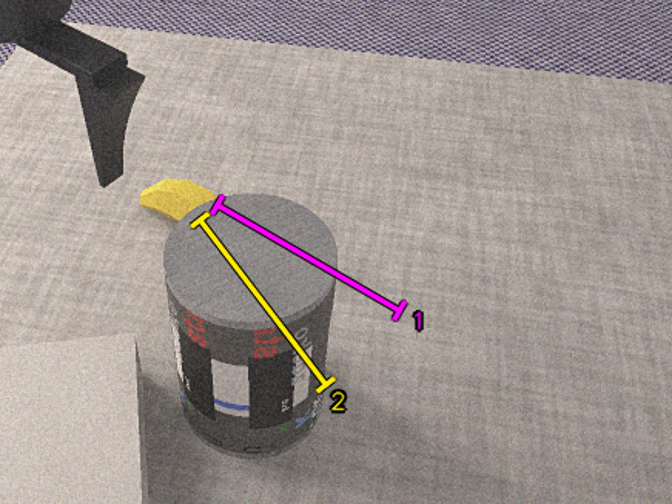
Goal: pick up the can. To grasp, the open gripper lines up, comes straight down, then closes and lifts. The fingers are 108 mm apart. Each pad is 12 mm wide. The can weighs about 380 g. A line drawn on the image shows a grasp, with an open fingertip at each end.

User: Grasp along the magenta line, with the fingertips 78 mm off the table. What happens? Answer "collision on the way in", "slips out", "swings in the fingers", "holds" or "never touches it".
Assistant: slips out
